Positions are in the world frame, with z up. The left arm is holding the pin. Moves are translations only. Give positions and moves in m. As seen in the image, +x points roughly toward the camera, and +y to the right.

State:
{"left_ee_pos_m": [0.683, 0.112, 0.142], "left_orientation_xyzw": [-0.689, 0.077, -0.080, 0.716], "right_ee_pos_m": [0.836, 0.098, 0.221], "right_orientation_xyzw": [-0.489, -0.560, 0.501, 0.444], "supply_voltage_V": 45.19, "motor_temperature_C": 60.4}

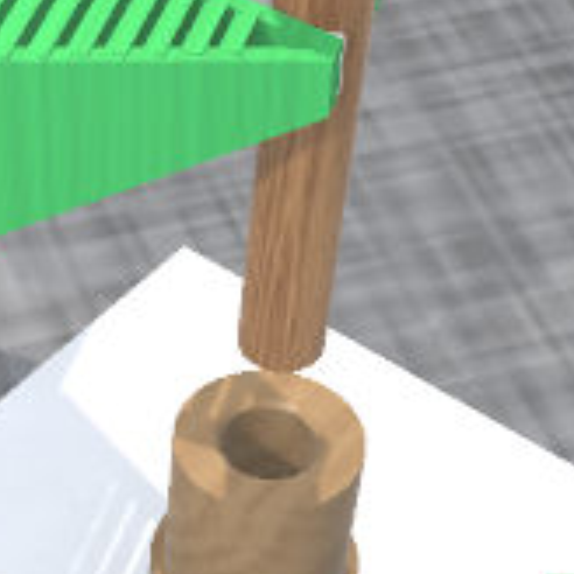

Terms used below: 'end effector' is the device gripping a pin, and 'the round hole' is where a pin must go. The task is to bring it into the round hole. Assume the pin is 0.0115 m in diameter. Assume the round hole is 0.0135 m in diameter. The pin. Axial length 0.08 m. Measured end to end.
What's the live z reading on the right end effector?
0.221

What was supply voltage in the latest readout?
45.19 V

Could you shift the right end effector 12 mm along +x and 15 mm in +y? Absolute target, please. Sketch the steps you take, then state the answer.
Now at [0.836, 0.098, 0.221]
Move by [0.012, 0.015, 0.000]
x: 0.836 + 0.012 = 0.848
y: 0.098 + 0.015 = 0.113
z: 0.221 + 0.000 = 0.221
=> [0.848, 0.113, 0.221]

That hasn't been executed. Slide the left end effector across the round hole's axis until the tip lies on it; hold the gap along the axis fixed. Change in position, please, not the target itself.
[0.000, 0.000, 0.000]
